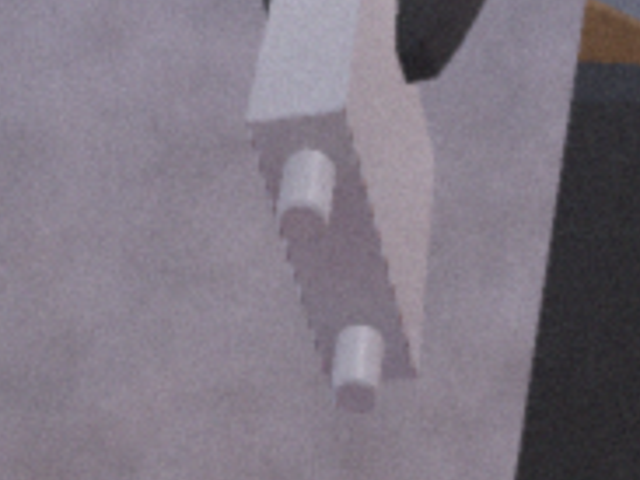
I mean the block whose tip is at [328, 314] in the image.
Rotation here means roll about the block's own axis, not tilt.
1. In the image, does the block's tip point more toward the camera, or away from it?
toward

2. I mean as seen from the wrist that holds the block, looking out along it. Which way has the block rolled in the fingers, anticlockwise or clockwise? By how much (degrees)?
anticlockwise, 4.0°
